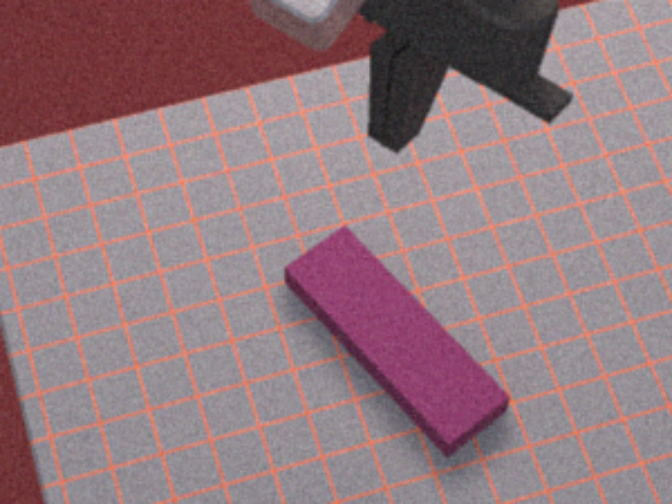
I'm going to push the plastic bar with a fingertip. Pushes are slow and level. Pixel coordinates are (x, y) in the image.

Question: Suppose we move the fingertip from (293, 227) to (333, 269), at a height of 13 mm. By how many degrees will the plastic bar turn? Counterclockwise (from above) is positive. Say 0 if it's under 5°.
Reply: 0
